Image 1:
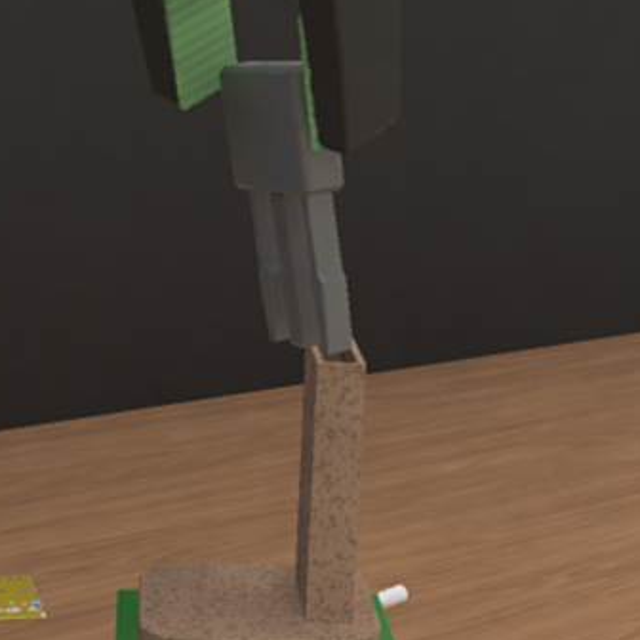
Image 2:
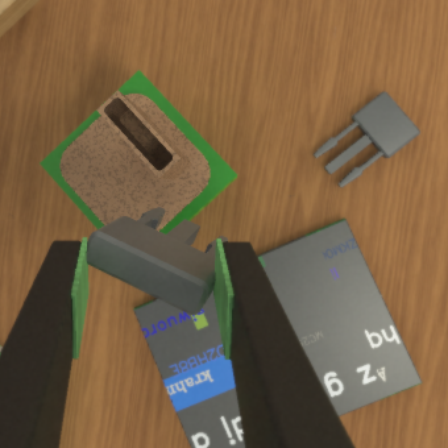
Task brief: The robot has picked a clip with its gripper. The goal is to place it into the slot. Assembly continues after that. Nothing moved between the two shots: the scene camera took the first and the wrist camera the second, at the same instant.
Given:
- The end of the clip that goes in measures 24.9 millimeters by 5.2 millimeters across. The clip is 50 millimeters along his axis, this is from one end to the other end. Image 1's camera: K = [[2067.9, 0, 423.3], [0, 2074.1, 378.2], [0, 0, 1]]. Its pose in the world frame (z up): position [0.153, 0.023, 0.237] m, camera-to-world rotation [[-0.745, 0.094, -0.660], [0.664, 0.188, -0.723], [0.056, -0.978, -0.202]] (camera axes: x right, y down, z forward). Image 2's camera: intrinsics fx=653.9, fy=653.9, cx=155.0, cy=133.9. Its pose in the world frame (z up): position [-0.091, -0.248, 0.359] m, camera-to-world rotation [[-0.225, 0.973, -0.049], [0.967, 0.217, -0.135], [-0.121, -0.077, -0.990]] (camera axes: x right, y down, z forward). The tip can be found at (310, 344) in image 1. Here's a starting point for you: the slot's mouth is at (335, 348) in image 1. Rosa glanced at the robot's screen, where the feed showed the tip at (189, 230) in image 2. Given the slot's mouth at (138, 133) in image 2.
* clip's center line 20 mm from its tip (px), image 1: (295, 233)
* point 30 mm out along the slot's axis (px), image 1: (342, 194)
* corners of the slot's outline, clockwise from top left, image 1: (312, 335), (345, 336), (358, 362), (323, 361)
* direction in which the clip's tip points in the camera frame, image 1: [0.13, 0.97, 0.22]
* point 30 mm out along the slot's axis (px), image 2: (121, 124)
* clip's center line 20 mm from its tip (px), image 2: (174, 244)
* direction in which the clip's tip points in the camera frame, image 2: [0.25, -0.05, 0.97]
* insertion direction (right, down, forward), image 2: [0.12, 0.08, 0.99]
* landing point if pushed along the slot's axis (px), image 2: (191, 228)
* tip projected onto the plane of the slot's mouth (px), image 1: (308, 382)
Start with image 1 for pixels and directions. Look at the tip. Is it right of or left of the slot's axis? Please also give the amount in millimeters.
5 mm left
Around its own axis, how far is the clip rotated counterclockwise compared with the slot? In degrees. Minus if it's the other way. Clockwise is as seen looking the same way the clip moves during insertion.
24
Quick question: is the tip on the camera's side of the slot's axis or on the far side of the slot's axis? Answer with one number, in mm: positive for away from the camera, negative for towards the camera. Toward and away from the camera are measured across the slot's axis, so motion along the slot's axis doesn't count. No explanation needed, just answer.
-33
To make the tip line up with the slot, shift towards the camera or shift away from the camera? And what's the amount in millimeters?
33 mm away
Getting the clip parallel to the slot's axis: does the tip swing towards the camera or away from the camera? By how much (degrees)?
1° towards
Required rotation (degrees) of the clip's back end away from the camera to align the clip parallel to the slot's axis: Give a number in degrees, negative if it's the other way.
1
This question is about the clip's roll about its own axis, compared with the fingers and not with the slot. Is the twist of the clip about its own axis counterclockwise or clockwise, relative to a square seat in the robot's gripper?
clockwise
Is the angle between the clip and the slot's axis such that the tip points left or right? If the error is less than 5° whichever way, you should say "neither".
right
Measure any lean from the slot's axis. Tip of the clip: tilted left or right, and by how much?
Right by 10°
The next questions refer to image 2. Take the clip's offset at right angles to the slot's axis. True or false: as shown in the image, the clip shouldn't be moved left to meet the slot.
False
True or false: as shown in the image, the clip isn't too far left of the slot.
True
